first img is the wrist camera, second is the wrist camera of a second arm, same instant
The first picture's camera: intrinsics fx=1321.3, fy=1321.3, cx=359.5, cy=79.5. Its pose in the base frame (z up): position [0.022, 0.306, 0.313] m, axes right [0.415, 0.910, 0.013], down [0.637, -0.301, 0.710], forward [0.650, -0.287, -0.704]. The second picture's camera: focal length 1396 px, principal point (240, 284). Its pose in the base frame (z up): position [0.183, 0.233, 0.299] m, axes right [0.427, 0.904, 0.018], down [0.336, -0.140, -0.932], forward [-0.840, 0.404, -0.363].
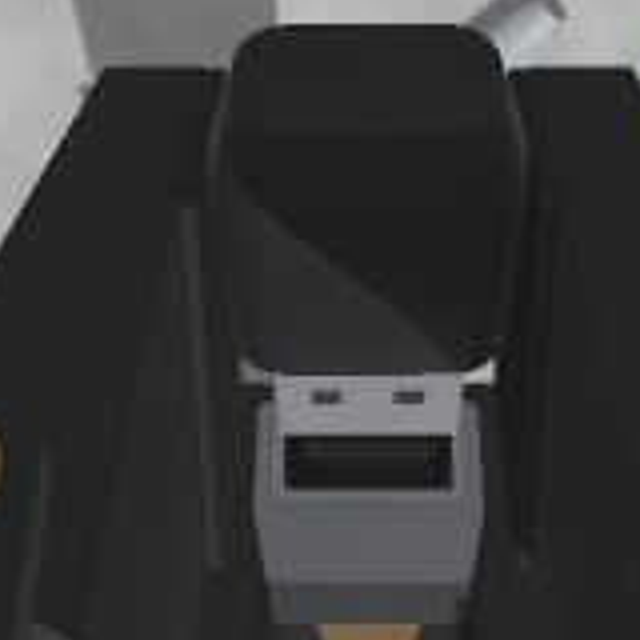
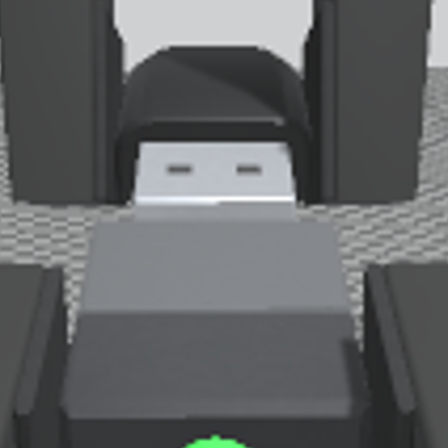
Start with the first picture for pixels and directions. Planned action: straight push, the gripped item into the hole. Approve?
Yes. It's lined up and straight, so push it straight in.
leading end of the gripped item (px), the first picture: (368, 403)
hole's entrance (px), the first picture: (368, 458)
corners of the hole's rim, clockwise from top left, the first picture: (285, 427), (451, 427), (454, 490), (282, 490)
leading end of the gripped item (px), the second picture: (214, 226)
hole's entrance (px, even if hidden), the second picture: (214, 279)
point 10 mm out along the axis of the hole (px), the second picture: (214, 220)
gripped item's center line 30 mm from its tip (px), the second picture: (214, 96)
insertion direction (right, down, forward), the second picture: [0.02, 0.45, -0.89]
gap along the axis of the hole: 0.009 m
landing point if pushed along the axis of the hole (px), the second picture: (214, 279)
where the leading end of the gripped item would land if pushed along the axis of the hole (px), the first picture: (368, 458)

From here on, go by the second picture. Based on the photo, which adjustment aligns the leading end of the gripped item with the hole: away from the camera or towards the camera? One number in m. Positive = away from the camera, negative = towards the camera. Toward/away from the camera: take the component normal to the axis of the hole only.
0.000
